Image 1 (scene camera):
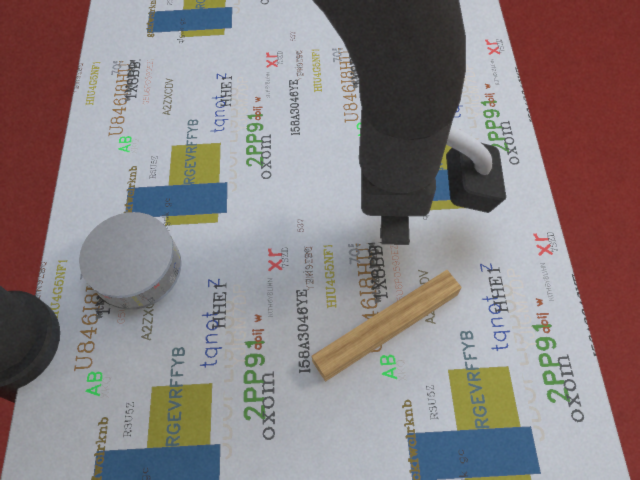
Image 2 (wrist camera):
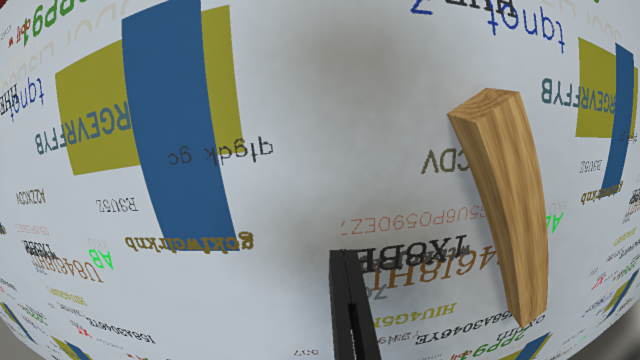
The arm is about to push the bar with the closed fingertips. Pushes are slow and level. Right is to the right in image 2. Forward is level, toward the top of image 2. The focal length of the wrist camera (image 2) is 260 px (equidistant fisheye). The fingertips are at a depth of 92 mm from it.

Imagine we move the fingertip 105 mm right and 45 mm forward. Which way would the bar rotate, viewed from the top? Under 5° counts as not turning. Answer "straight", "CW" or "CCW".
CW
